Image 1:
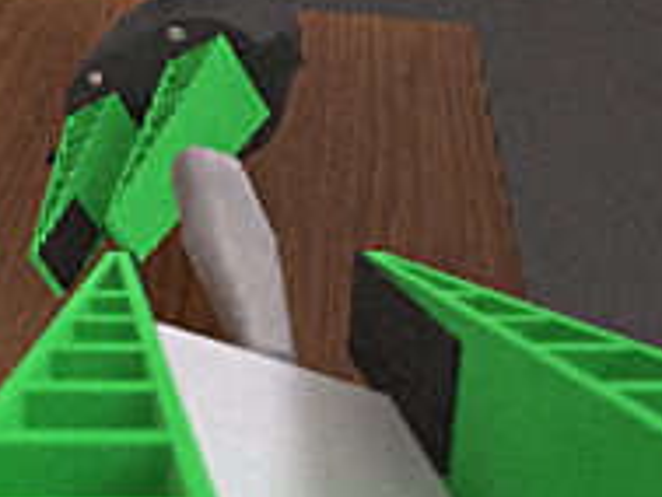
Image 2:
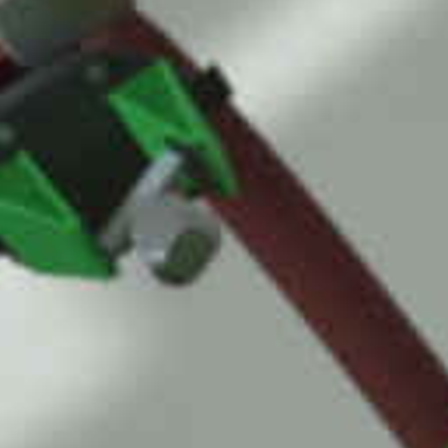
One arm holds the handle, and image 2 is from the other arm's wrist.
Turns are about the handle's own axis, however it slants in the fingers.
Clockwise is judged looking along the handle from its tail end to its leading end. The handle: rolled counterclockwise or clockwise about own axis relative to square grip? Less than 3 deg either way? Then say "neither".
Clockwise
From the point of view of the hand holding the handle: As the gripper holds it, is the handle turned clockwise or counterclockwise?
Clockwise
